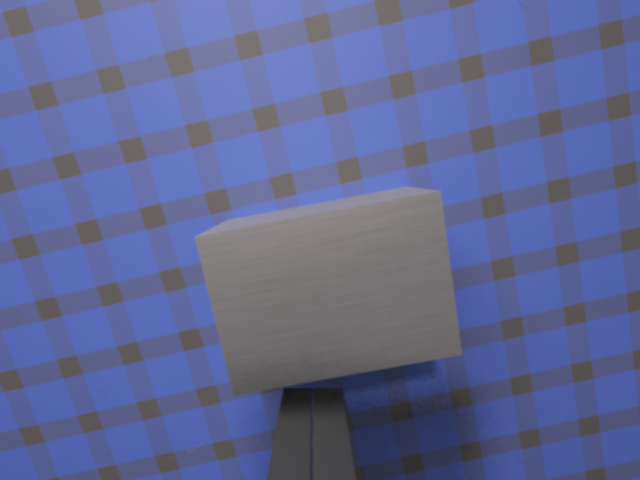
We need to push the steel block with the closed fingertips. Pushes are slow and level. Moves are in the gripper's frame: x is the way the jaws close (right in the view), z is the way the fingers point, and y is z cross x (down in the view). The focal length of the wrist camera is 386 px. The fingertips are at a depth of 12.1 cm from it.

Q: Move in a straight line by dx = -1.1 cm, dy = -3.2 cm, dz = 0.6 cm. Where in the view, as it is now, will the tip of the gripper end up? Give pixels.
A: (278, 311)

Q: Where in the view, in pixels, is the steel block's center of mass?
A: (329, 278)

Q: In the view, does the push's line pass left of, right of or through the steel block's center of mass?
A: Left of it

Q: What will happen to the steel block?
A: It slides, and turns clockwise by about 30° (seen from above).
